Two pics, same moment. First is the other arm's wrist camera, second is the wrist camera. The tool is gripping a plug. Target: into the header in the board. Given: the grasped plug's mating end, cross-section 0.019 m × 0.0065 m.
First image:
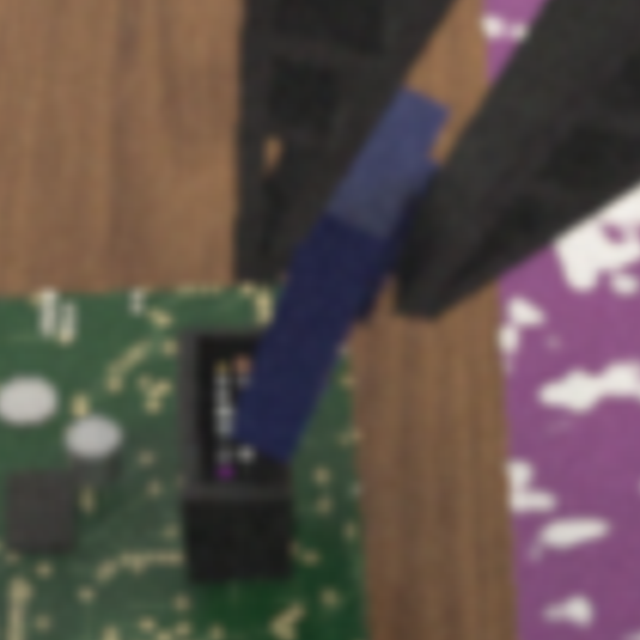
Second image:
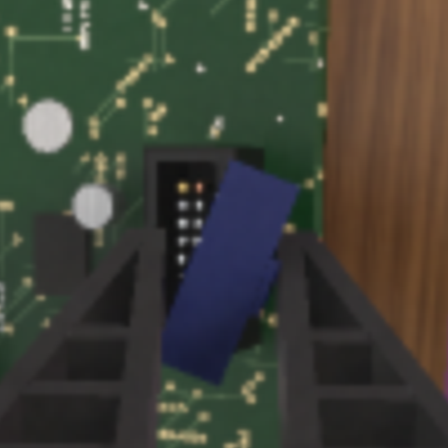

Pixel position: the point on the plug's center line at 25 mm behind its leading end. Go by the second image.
(225, 271)

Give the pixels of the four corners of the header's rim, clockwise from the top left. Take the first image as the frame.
(194, 336), (267, 333), (275, 480), (197, 483)

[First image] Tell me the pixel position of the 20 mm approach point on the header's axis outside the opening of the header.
(224, 241)

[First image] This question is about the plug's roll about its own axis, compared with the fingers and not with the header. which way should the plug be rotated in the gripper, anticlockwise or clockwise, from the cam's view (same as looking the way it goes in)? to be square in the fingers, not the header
anticlockwise

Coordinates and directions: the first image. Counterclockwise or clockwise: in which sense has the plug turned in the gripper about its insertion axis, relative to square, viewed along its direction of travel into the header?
Clockwise

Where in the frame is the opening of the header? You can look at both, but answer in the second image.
(185, 250)

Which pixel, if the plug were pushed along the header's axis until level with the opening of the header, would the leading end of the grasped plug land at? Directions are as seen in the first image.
(288, 404)

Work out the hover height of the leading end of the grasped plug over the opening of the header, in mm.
1.9 mm

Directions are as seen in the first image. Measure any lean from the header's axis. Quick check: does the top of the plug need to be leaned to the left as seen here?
Yes.

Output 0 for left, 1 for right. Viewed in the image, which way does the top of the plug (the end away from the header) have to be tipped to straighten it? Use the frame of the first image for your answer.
0

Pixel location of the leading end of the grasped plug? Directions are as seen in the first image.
(287, 389)

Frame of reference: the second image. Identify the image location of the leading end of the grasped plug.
(225, 253)

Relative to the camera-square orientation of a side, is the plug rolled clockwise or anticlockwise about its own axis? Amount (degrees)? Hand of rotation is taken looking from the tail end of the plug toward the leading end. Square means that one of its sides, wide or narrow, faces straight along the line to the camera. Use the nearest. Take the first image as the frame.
Clockwise, 3 degrees

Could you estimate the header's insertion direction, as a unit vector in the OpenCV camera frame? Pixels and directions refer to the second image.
[0.31, -0.07, 0.95]

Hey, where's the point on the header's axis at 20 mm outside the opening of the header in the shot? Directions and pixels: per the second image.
(122, 260)

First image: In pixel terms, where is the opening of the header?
(233, 406)

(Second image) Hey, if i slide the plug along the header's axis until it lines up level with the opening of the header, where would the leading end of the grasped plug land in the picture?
(230, 252)

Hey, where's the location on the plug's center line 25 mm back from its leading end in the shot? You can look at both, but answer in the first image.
(371, 183)

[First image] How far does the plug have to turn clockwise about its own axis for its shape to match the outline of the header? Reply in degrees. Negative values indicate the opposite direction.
-21

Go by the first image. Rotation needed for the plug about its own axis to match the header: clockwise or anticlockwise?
Anticlockwise

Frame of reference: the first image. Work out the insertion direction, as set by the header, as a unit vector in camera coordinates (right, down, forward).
[0.03, 0.56, 0.83]

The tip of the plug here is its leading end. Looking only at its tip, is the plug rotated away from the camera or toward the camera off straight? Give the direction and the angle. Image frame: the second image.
Away from the camera, 17°

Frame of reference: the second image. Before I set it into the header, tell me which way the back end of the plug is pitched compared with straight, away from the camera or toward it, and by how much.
Toward the camera by 17°
